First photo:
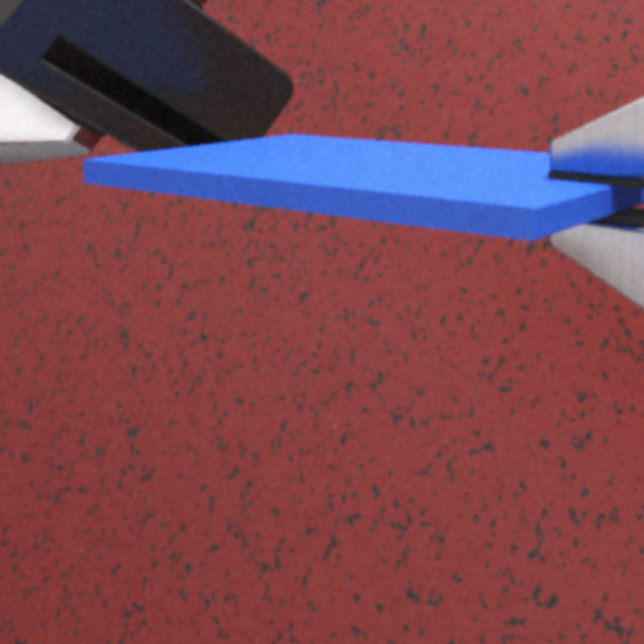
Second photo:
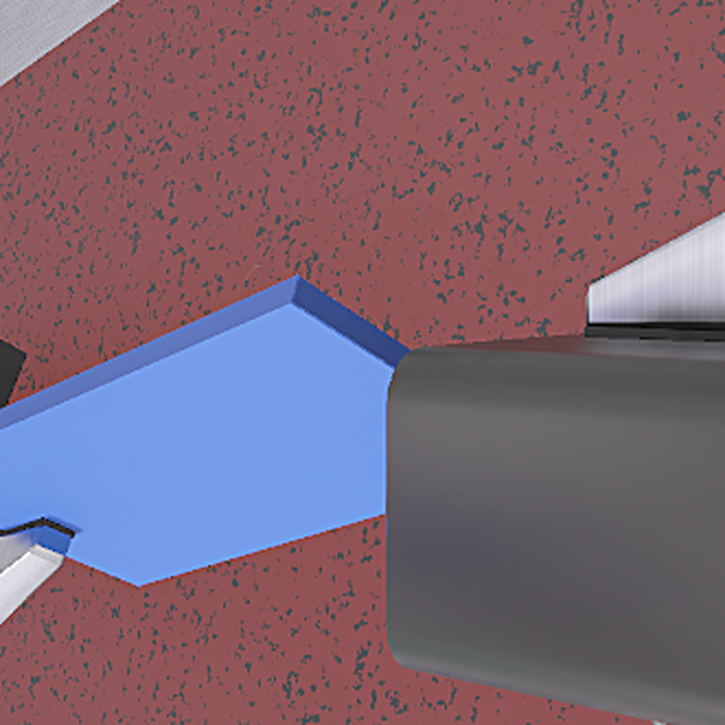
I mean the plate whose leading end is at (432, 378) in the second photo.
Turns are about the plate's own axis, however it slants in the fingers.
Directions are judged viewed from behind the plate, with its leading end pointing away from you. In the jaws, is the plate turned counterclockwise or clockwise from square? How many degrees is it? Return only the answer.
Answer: 0°
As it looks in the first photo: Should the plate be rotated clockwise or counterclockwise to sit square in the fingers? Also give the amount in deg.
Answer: 0°
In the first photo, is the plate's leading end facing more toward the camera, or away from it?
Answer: away
